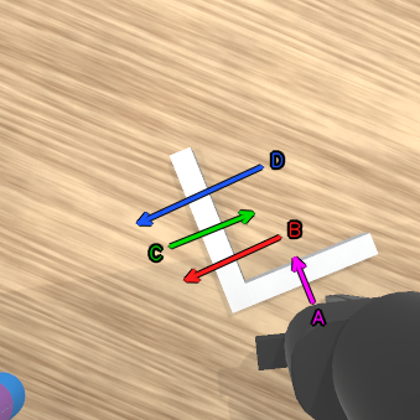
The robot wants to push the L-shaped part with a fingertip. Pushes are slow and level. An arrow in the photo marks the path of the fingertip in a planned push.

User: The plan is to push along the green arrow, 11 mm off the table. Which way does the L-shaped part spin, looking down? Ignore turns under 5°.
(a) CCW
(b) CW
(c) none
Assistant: b
